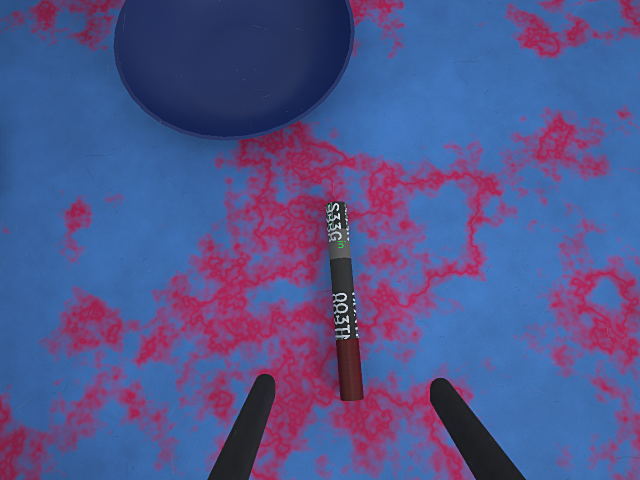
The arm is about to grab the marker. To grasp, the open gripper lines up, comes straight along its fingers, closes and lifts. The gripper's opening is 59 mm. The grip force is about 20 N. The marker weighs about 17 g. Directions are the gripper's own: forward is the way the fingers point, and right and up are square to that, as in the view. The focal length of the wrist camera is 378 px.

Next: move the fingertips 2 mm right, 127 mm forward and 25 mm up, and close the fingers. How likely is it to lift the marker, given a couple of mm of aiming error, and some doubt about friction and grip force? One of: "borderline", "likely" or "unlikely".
unlikely
